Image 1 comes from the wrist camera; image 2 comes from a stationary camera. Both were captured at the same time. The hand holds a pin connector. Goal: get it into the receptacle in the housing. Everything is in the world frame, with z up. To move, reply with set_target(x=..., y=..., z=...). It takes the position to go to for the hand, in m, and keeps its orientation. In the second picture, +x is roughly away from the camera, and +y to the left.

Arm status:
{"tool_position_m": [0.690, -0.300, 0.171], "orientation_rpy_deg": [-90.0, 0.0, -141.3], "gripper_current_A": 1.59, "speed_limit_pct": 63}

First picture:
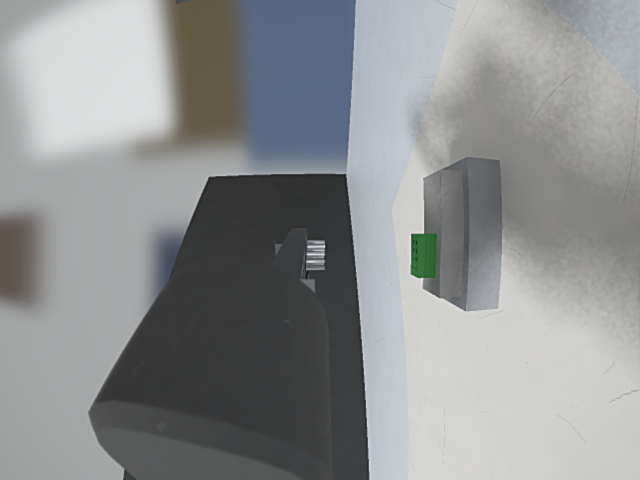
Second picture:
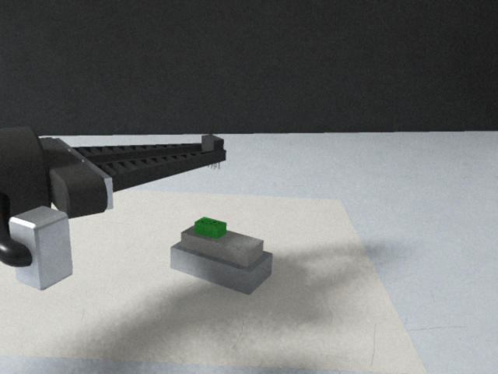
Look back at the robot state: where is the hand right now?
[0.690, -0.300, 0.171]

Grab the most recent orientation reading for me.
[-90.0, 0.0, -141.3]

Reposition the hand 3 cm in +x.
set_target(x=0.720, y=-0.300, z=0.171)
